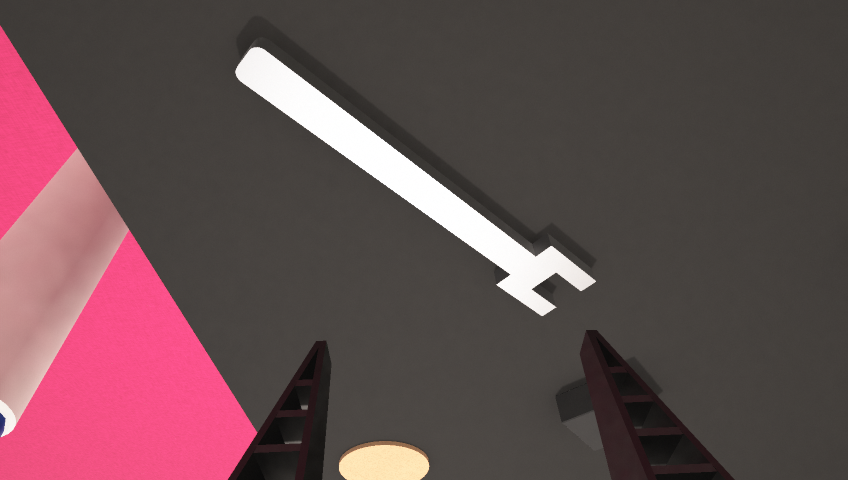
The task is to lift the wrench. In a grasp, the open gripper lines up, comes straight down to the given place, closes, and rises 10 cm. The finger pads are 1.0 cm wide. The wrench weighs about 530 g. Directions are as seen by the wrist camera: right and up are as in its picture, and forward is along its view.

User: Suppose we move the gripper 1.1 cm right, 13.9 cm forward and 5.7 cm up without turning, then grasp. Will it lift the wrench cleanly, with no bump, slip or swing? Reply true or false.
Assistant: false

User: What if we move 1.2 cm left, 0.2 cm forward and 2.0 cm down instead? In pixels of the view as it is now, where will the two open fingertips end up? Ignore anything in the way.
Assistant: [285, 421] and [536, 411]

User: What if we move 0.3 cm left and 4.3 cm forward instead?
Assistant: [341, 327] and [538, 319]

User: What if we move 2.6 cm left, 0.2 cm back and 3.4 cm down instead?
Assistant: [231, 479] and [488, 468]

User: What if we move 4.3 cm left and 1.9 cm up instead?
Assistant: [171, 283] and [425, 273]

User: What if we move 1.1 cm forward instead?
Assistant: [335, 344] and [572, 335]

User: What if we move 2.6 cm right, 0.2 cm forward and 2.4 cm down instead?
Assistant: [424, 436] and [675, 425]

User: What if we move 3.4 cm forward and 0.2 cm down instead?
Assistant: [346, 336] and [553, 328]
